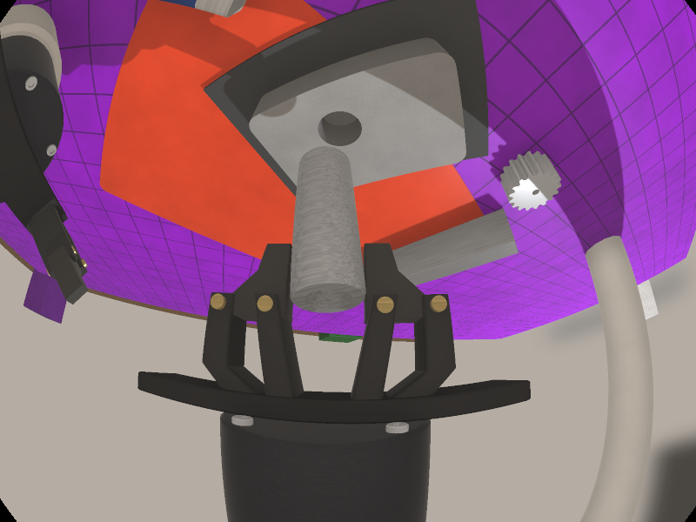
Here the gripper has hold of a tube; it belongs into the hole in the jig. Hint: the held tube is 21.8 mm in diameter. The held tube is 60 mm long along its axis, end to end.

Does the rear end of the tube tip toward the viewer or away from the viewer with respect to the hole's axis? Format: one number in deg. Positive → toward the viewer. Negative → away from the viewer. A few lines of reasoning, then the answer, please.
Leading end at [324, 167]
50 mm back along its center line: [327, 270]
If it were straight, that would be at [317, 277]
The difference has a component of 6.4 px toward the viewer
At about 1.32 px/mm, that's 6.4 / 1.32 = 4.8 mm
Its rear end leans asin(4.8 / 50) = 6° that way, so its leading end points away from the viewer
Answer: 6

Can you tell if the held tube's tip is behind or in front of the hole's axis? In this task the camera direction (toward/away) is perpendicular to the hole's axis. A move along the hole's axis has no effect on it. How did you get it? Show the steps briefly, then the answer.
Leading end at [324, 167], hole at [339, 129]
Gap along the axis ≈ 33.0 mm
Pushed straight in, it lands at [328, 125]
Its miss has a component of 3.9 px toward the viewer
Scale that way ≈ 1.56 px/mm
Offset = 3.9 / 1.56 = 2.5 mm
Answer: In front

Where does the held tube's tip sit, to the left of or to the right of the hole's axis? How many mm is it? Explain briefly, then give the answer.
Leading end at [324, 167], hole at [339, 129]
Gap along the axis ≈ 33.0 mm
Pushed straight in, it lands at [328, 125]
Its miss has a component of 11.7 px to the left
Scale that way ≈ 1.97 px/mm
Offset = 11.7 / 1.97 = 5.9 mm
Answer: Left, 5.9 mm

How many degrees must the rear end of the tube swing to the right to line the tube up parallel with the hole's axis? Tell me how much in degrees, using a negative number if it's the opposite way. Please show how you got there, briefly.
Leading end at [324, 167]
50 mm back along its center line: [327, 270]
If it were straight, that would be at [317, 277]
The difference has a component of 9.3 px to the right
At about 3.23 px/mm, that's 9.3 / 3.23 = 2.9 mm
Its rear end leans asin(2.9 / 50) = 3° that way, so its leading end points to the left
Answer: -3

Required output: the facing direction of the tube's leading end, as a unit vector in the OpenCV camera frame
[-0.08, -0.84, 0.53]

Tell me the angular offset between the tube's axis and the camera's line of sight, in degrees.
37°

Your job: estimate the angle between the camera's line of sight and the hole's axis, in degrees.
34°
